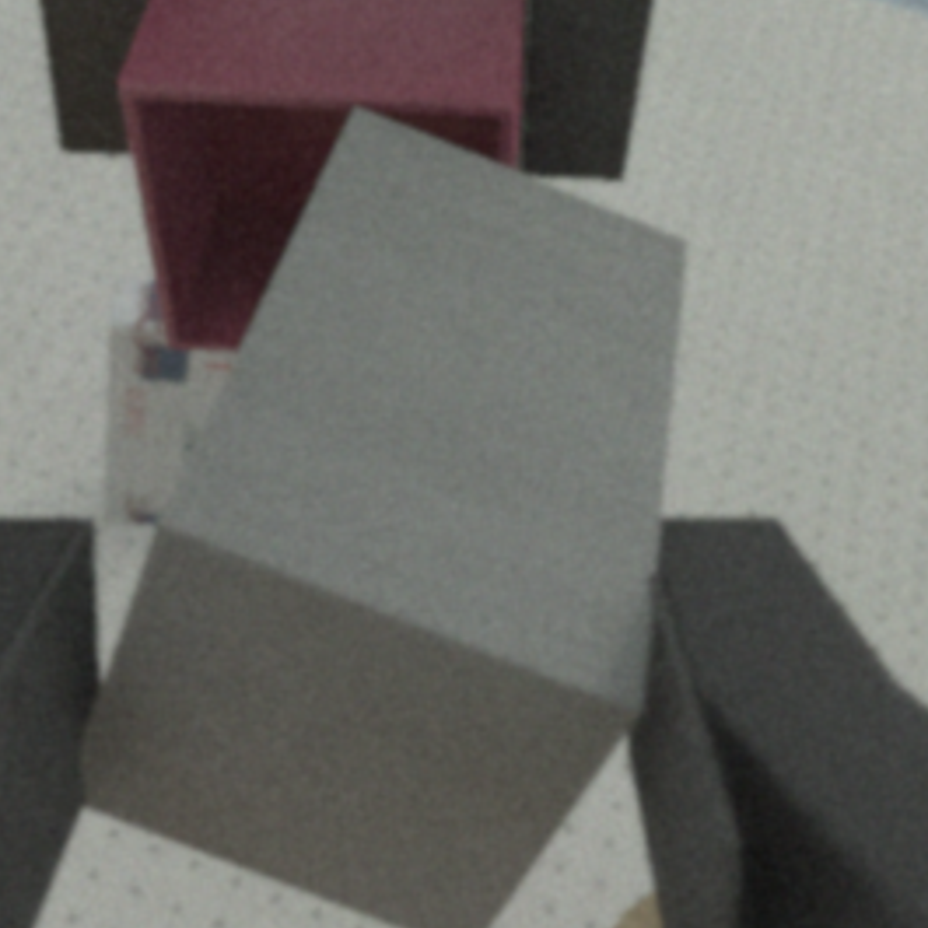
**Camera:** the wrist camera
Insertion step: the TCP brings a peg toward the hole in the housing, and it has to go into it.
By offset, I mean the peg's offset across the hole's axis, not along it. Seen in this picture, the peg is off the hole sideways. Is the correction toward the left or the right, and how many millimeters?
Toward the left, 12.3 mm
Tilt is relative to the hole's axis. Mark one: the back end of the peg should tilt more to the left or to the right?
right
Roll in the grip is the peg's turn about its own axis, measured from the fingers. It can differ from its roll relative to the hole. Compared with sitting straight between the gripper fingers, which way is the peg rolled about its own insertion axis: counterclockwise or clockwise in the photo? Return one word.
clockwise
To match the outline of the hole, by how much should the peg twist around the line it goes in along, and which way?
Anticlockwise, 18.1°.
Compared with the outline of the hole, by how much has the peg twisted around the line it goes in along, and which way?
Clockwise, 18.1°.
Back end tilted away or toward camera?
toward
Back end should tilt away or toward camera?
away
